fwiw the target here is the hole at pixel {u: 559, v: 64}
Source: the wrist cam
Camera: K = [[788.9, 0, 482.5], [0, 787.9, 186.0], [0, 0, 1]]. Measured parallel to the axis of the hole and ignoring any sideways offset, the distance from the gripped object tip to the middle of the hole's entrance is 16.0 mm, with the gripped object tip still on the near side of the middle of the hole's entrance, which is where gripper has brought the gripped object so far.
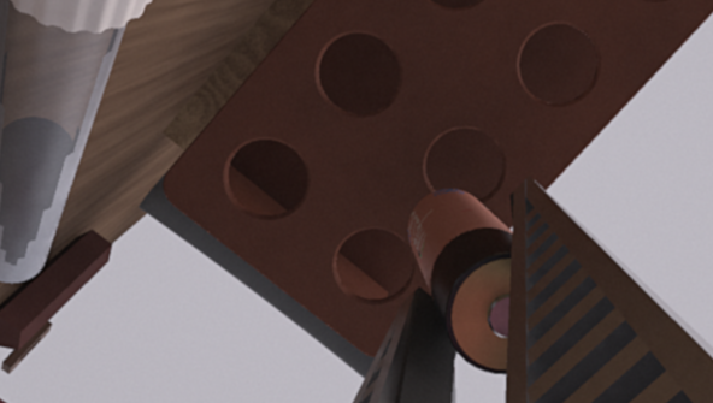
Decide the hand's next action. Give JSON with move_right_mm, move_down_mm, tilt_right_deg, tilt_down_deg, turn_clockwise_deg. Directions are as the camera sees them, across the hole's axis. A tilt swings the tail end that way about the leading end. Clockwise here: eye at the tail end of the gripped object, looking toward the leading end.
{"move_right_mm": 27.2, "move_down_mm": -35.0, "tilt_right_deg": -5, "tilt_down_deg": 5, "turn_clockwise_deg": 0}
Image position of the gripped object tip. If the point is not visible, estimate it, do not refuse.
[448, 228]
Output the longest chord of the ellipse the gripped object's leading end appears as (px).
82
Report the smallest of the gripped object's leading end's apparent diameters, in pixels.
79
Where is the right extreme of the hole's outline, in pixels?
[598, 64]
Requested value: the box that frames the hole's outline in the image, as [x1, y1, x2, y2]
[519, 24, 598, 104]
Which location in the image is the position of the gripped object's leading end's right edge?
[488, 227]
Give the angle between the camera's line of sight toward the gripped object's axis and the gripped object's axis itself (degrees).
13
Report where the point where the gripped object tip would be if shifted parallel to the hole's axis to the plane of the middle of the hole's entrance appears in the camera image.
[445, 210]
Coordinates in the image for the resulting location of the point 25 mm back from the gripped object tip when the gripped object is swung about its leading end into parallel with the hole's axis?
[454, 265]
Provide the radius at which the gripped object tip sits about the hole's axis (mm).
44.4
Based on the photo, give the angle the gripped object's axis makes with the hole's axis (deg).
7
